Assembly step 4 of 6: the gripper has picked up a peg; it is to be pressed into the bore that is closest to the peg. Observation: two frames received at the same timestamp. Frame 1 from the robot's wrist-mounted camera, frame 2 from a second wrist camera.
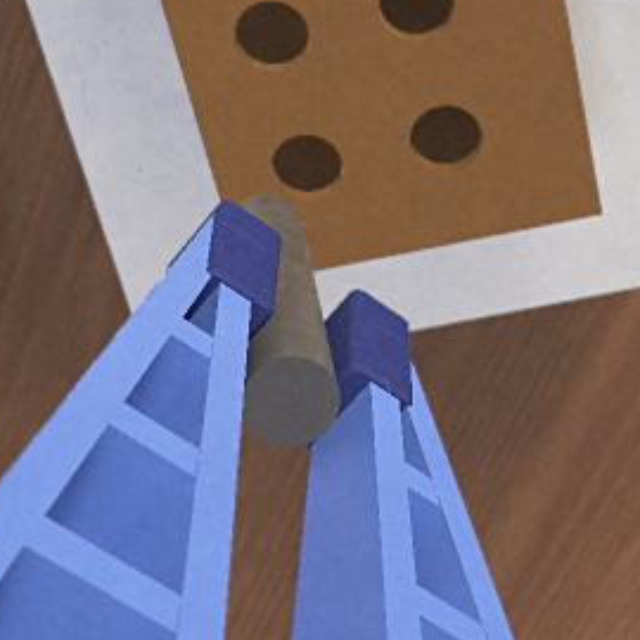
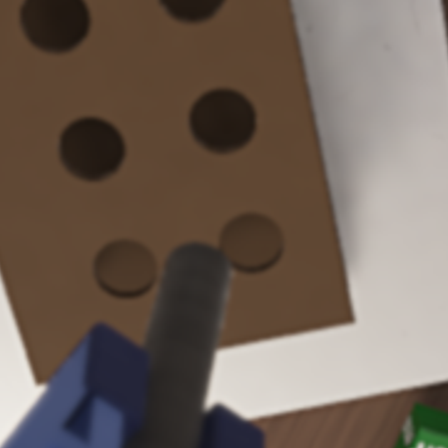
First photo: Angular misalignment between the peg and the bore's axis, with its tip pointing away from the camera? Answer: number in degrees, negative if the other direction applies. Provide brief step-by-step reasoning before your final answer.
Tip at [265, 230]
30 mm back along its center line: [280, 332]
If it were straight, that would be at [246, 375]
The difference has a component of 44.5 px closer to the camera
At about 9.11 px/mm, that's 44.5 / 9.11 = 4.9 mm
Its rear end leans asin(4.9 / 30) = 9° that way, so its tip points farther from the camera
Final answer: +9
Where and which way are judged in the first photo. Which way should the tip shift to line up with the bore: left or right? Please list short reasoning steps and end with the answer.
Tip at [265, 230], bore at [271, 36]
Gap along the axis ≈ 60.5 mm
Pushed straight in, it lands at [290, 41]
Its miss has a component of 19.1 px right
Scale that way ≈ 6.84 px/mm
Offset = 19.1 / 6.84 = 2.8 mm
Final answer: left
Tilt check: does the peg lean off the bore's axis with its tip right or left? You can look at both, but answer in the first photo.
left
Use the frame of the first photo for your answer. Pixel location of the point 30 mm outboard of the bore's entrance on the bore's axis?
[258, 116]
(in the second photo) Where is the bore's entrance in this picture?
[222, 121]
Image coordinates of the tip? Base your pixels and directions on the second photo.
[197, 271]
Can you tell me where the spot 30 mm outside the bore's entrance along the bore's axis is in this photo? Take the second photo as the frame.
[221, 188]
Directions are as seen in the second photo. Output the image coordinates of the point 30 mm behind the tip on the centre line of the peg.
[160, 427]
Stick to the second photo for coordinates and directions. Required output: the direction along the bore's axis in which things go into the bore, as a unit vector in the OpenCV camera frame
[0.00, -0.45, 0.89]
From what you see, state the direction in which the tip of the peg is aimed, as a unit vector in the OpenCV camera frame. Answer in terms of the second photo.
[0.11, -0.57, 0.81]
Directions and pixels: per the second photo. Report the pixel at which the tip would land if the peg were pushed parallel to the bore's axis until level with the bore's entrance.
[205, 116]
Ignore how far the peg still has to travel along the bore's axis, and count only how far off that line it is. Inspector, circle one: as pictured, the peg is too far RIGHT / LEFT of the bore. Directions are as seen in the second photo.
Left
